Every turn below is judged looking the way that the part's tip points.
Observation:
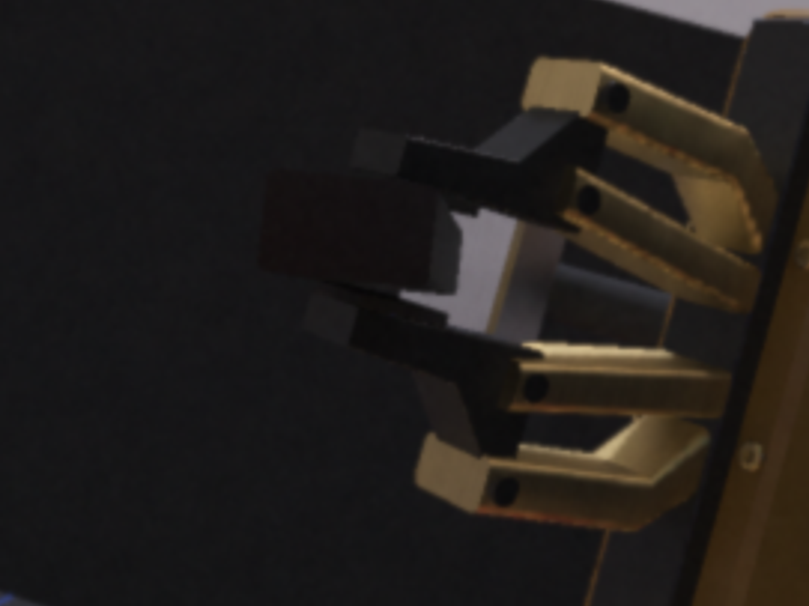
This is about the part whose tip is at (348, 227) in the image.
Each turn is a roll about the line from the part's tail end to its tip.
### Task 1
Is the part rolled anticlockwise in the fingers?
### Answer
no
